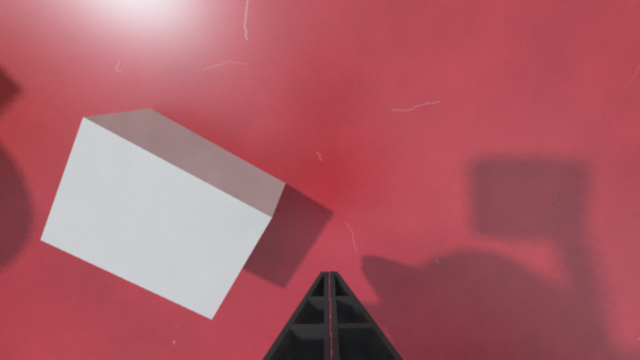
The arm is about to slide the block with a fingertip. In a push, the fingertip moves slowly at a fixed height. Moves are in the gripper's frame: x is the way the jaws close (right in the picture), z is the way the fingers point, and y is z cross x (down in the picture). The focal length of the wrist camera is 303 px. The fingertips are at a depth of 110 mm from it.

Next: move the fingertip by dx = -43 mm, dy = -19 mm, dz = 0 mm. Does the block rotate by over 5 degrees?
No.

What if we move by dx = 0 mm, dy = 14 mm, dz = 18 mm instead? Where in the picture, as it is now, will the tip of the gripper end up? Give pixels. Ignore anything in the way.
(329, 282)

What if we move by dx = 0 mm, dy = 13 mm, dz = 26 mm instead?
(329, 270)

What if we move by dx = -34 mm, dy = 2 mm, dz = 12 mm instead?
(246, 270)
